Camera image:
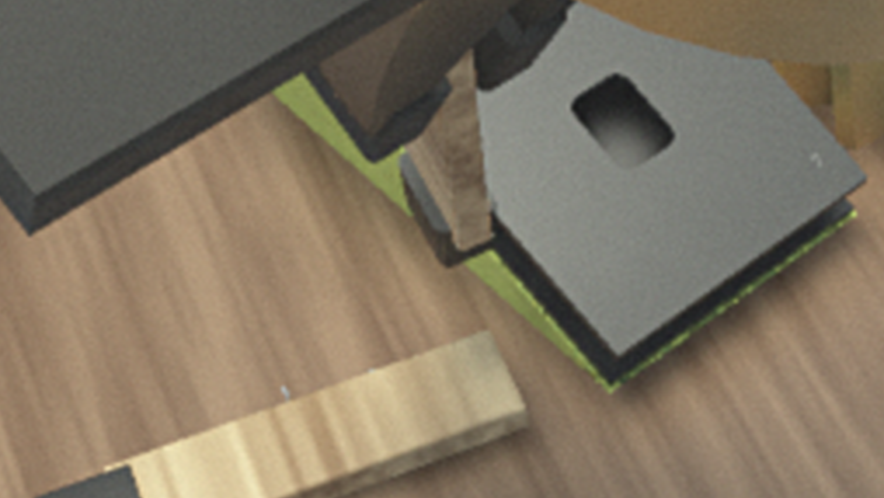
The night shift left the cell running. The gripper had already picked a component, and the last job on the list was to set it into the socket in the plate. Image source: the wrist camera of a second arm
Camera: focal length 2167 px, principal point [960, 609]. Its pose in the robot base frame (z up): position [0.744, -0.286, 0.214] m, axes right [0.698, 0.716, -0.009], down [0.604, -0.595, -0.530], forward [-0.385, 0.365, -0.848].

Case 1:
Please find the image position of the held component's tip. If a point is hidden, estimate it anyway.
[452, 221]
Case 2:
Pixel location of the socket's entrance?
[623, 121]
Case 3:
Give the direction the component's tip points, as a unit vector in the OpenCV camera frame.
[-0.17, 0.21, 0.96]
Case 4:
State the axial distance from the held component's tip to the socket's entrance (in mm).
7.0
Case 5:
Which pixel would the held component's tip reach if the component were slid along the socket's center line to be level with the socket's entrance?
[451, 247]
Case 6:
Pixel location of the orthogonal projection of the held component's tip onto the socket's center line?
[628, 93]
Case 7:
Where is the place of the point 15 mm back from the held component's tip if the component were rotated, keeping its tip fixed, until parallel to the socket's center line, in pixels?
[456, 161]
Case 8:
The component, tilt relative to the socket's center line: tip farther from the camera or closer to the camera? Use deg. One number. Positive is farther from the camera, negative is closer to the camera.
5
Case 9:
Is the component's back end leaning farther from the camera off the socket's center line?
no
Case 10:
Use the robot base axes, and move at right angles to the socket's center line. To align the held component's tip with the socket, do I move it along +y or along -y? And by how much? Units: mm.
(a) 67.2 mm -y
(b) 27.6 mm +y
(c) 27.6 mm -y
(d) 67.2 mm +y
b
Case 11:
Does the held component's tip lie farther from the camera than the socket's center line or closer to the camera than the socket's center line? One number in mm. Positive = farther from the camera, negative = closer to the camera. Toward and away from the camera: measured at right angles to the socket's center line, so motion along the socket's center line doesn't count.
-20.8
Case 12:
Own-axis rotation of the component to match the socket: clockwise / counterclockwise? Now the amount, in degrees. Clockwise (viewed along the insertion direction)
11° counterclockwise
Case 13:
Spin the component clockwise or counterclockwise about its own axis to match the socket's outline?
counterclockwise
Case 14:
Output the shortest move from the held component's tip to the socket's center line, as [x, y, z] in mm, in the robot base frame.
[-1.1, 27.6, 0.4]
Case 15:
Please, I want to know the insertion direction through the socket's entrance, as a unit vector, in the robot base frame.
[-0.36, 0.00, -0.93]
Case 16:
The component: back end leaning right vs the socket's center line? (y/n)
no
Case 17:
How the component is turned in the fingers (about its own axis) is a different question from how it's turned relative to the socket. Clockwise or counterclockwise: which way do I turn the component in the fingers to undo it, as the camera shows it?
counterclockwise
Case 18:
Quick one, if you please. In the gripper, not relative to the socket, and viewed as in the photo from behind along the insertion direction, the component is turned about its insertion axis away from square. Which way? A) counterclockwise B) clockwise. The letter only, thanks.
B
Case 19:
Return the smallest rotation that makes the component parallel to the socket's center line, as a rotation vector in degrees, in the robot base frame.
[-6, 0, 2]
